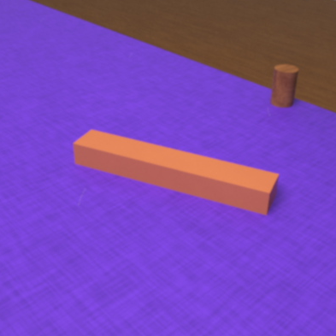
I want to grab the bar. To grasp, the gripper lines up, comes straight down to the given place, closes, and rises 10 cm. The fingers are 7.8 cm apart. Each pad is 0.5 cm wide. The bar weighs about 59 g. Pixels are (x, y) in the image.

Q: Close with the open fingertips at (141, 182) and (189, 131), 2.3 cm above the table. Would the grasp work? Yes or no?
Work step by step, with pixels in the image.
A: Way in: clear.
Between the pads: nothing. They close 0.5 cm short of it.
Answer: No
